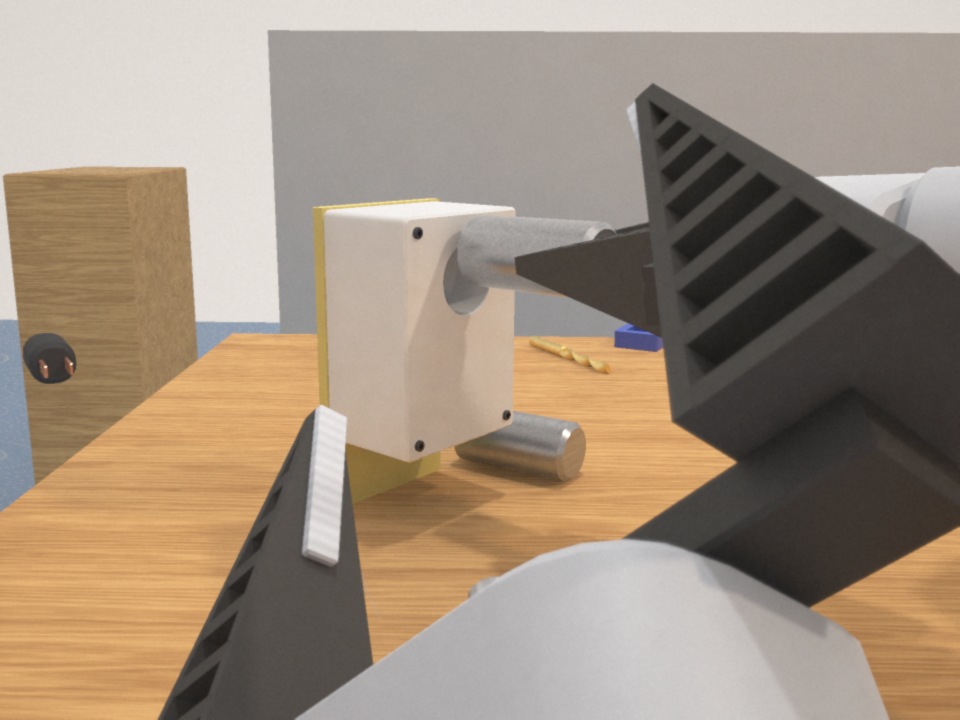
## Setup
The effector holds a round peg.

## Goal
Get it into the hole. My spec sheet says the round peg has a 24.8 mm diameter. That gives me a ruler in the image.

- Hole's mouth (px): (467, 279)
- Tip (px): (476, 250)
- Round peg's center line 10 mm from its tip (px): (498, 252)
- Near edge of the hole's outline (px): (443, 276)
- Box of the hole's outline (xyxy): [443, 242, 490, 315]
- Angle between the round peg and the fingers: 3°
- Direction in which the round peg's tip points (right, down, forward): [-0.76, -0.13, 0.64]
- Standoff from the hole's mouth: 4 mm
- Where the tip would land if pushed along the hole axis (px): (468, 249)
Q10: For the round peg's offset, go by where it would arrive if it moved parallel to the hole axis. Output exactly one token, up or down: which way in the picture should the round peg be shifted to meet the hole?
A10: down
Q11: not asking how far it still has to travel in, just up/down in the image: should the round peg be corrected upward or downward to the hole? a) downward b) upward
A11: a
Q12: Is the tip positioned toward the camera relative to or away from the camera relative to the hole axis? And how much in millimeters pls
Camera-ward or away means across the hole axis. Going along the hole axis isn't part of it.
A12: 2 mm toward
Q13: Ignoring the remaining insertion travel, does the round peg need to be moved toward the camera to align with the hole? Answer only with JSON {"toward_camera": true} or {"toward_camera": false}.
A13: {"toward_camera": false}
